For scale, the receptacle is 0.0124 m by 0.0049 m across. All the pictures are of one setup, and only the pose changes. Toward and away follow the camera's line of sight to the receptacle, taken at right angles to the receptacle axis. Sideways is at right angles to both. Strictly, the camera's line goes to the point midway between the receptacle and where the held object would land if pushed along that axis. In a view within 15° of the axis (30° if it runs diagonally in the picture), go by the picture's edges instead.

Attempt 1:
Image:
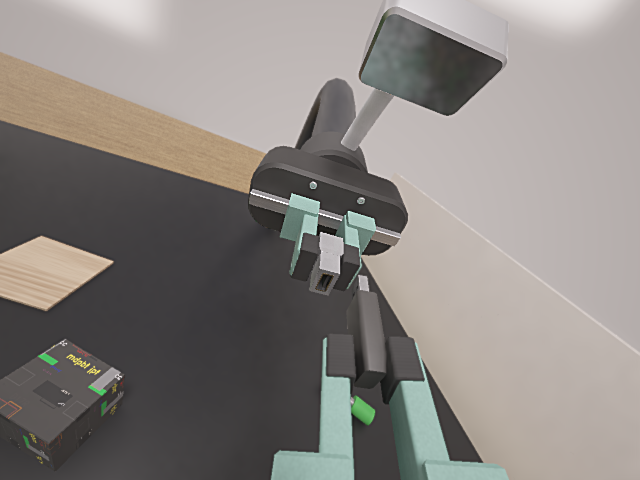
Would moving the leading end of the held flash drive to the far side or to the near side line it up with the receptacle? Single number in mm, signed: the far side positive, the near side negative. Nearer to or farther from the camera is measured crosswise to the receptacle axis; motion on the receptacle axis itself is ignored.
0.1
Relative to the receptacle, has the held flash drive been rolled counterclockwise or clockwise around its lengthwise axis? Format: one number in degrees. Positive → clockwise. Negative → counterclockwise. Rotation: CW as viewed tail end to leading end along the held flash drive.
-5
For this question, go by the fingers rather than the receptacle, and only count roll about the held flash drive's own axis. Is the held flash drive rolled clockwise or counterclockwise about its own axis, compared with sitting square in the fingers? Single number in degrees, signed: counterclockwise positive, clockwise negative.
-13
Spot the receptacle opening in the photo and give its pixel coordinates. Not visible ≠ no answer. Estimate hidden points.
x=324, y=282
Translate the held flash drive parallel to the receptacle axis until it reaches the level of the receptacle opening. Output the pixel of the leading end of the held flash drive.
x=358, y=282
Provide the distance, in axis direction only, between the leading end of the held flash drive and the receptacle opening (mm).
0.4 mm

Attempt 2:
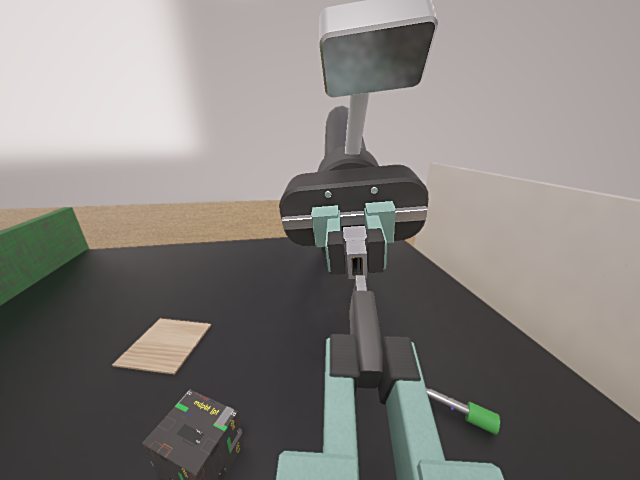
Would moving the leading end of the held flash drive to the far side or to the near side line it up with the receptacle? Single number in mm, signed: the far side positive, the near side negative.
2.0
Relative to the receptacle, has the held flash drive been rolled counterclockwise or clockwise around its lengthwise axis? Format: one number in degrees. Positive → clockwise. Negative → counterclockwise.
8
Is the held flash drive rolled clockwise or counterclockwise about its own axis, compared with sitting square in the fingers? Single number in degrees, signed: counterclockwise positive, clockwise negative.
0
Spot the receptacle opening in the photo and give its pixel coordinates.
x=357, y=266
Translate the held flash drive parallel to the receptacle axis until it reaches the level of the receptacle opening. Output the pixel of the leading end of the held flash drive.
x=356, y=263
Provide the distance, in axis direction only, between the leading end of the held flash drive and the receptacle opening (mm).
15.6 mm

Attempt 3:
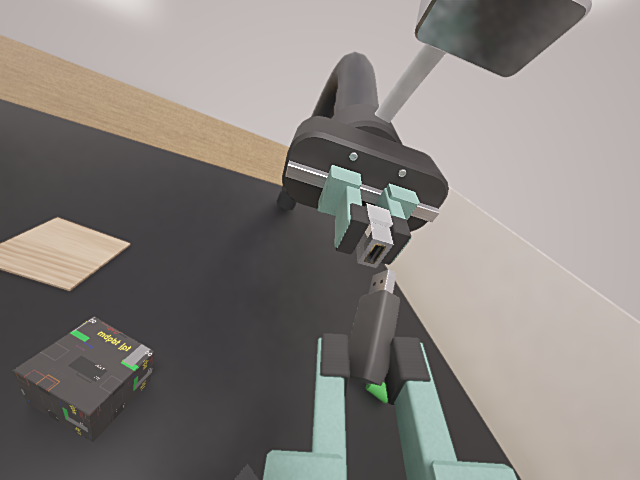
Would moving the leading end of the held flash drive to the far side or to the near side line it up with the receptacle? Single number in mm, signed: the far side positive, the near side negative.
-3.0
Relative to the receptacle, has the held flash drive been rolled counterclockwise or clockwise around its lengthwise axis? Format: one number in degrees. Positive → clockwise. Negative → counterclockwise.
13
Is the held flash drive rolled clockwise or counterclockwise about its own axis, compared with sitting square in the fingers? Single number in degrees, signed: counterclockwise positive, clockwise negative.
-28
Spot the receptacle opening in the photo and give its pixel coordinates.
x=374, y=254
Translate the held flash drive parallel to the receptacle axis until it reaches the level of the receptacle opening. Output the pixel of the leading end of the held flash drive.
x=381, y=257
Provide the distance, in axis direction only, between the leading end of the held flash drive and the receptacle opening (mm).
11.0 mm

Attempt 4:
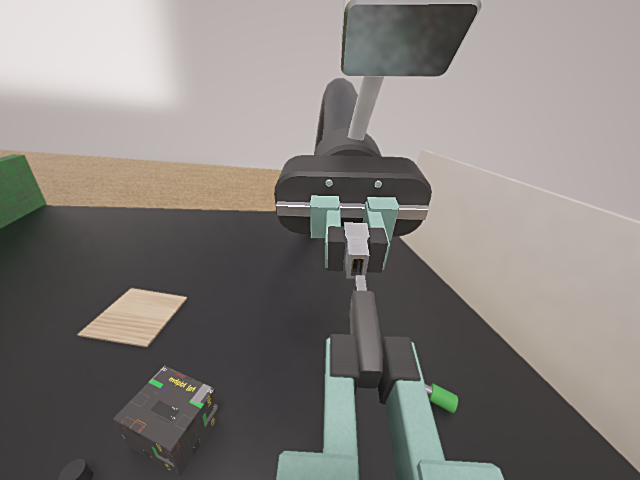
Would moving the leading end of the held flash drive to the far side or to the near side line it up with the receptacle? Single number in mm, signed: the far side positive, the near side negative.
0.0
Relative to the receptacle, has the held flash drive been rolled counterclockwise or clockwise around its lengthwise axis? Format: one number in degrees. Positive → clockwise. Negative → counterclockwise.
0
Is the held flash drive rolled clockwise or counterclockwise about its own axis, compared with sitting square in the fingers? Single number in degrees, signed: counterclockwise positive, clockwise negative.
0
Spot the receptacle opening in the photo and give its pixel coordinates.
x=357, y=267
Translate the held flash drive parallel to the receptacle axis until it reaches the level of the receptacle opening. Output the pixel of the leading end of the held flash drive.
x=357, y=267
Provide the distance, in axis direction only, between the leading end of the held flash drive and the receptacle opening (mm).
11.3 mm

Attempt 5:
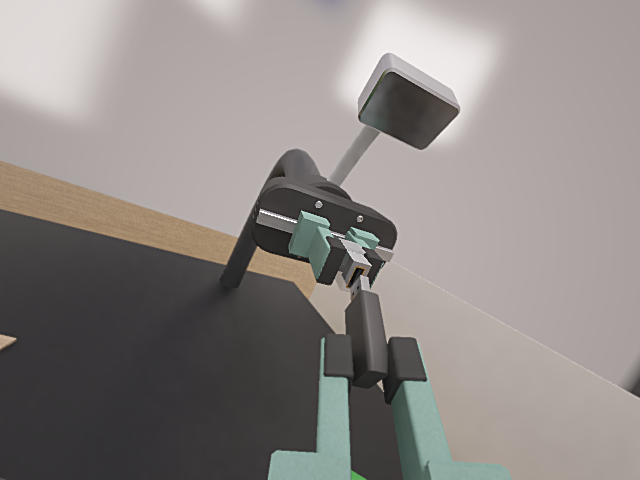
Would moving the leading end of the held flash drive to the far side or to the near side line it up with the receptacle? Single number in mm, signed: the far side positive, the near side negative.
-0.1
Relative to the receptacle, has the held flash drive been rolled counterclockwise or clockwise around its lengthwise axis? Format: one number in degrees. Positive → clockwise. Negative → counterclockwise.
-1
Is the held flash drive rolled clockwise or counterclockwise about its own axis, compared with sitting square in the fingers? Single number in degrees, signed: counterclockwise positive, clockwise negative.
-21
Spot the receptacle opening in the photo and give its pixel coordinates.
x=355, y=278
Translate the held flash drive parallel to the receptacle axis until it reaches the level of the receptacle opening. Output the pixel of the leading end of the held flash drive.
x=355, y=278
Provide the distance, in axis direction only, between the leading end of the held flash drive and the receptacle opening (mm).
4.9 mm

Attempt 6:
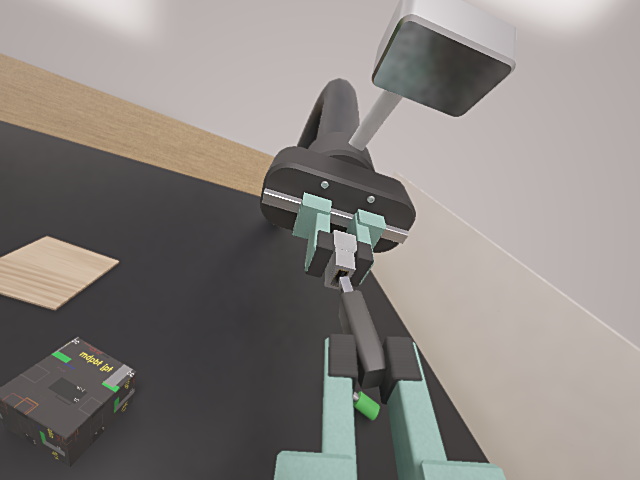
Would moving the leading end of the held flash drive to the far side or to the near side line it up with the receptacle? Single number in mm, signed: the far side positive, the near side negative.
2.6
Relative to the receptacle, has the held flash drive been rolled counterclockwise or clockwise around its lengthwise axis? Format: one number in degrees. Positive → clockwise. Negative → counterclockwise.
-17
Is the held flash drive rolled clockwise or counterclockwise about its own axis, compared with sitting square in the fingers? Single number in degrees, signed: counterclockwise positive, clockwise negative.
0
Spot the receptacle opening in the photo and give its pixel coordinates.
x=339, y=278
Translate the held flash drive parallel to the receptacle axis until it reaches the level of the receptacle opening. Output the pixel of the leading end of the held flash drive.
x=342, y=275
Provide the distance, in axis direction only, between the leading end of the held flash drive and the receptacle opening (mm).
6.5 mm
